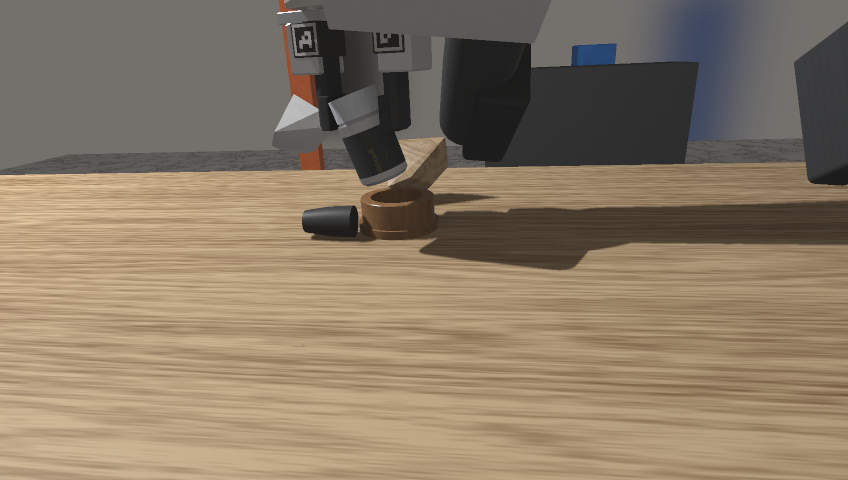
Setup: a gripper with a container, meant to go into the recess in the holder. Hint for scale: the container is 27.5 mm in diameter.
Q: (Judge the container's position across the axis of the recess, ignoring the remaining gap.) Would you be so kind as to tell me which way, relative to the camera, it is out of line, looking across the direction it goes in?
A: Away from the camera
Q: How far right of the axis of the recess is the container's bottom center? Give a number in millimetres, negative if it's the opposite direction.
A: -6
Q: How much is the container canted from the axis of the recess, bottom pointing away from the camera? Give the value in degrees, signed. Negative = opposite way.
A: -3.0
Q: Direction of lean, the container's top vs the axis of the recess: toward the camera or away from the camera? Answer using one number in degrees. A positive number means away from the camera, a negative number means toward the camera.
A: +3.0
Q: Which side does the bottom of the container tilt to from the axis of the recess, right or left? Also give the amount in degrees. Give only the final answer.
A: right, 18.4°
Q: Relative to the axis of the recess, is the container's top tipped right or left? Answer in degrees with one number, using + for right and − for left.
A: -18.4
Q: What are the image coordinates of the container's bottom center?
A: (386, 177)
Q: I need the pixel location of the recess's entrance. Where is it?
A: (397, 195)
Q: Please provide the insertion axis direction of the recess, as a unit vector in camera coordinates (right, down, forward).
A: [0.04, 0.94, 0.35]
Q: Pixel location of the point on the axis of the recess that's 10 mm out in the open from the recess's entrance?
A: (396, 177)
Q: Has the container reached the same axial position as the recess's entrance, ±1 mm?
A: no
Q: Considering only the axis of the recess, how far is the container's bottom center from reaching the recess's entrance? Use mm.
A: 10 mm
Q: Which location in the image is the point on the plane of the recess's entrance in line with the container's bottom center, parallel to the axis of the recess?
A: (387, 194)
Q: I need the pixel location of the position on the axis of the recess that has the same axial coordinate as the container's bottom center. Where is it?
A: (396, 178)
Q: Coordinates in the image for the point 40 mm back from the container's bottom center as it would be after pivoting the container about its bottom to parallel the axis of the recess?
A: (380, 102)
